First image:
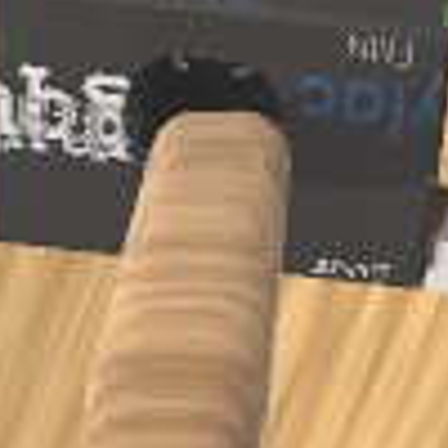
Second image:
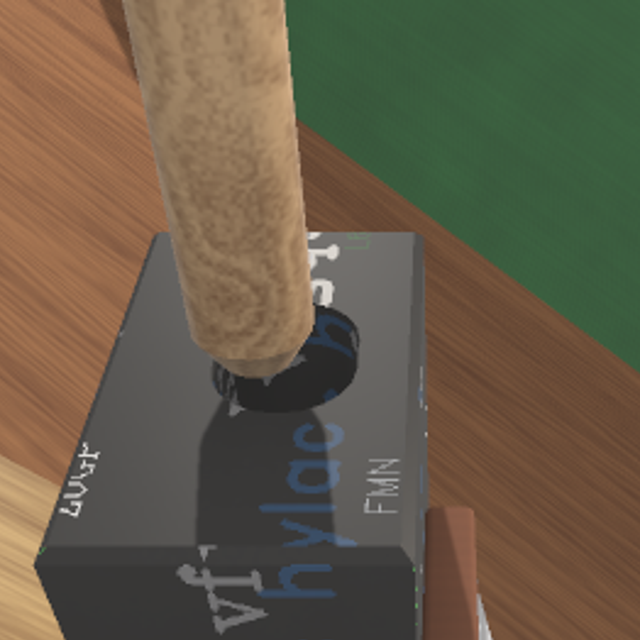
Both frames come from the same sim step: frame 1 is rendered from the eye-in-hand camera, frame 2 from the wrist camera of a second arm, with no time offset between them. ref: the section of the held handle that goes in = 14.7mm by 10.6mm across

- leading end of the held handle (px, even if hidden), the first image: [223, 148]
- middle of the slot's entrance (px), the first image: [203, 119]
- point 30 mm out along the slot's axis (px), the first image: [177, 221]
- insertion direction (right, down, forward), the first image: [-0.01, -0.56, 0.83]
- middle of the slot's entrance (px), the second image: [286, 354]
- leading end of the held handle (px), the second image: [257, 347]
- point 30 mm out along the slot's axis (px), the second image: [239, 5]
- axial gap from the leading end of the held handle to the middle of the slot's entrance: 2.5 mm
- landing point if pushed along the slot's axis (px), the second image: [261, 370]
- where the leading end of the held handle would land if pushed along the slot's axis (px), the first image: [224, 141]

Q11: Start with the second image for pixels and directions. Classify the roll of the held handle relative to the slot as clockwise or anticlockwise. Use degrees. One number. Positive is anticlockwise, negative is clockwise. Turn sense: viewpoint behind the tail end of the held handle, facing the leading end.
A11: 7

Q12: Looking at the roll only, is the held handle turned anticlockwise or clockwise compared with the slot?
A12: anticlockwise

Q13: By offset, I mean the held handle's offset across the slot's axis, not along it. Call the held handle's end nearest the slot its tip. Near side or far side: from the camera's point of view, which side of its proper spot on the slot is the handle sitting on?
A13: Near side

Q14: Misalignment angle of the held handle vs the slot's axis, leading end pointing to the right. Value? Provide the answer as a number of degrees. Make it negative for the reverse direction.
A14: 0

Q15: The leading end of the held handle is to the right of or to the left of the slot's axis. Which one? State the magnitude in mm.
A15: left, 2.5 mm

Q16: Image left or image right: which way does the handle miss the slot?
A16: Image left
